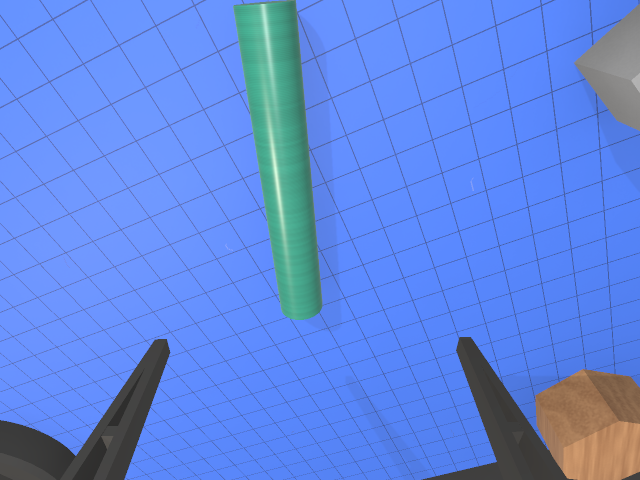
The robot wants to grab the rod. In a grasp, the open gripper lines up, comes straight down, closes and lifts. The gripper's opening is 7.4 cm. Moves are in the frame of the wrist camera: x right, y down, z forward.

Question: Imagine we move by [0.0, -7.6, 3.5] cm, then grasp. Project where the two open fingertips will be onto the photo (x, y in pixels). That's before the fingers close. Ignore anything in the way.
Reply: [206, 96] and [423, 97]

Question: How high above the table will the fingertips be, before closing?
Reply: 0.3 cm

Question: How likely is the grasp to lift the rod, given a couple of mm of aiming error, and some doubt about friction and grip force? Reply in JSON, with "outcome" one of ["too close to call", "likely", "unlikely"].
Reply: {"outcome": "likely"}

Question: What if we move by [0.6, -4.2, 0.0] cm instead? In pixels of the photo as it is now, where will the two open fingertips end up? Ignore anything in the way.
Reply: [193, 180] and [482, 180]

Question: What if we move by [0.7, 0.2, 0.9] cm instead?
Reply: [207, 342] and [473, 341]

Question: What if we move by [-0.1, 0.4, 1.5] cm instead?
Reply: [185, 346] and [439, 345]

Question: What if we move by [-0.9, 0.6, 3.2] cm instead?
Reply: [176, 337] and [397, 336]
